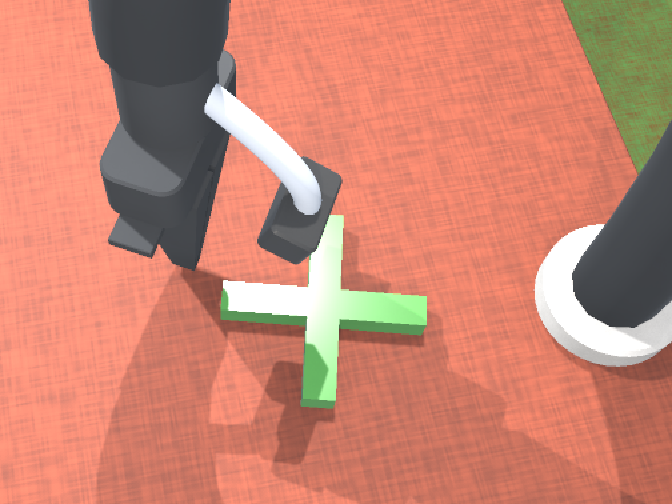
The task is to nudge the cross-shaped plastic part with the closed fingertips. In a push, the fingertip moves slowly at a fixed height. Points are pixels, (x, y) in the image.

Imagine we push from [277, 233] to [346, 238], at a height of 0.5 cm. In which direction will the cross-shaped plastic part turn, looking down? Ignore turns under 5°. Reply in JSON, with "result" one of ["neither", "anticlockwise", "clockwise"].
{"result": "clockwise"}
